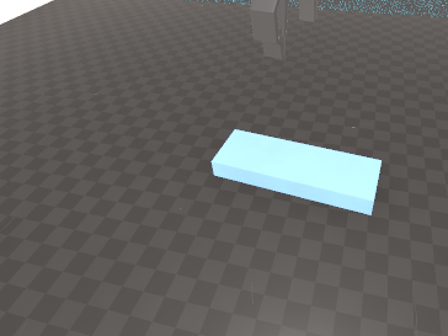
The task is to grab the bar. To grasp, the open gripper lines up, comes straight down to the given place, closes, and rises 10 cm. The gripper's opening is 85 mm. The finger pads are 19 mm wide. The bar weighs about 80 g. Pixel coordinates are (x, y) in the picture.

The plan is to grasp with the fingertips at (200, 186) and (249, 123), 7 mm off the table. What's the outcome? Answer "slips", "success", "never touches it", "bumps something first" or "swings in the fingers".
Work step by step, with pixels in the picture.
Way in: clear.
The fingers overlap it by 9 mm from their tips.
Width at the pads: 43 mm
Once gripped, the pads press on it head-on.
Weight: about 80 g
Center of mass: (296, 168), 61 mm horizontally from the middle of where it's gripped
The pads can hold that.
Answer: success
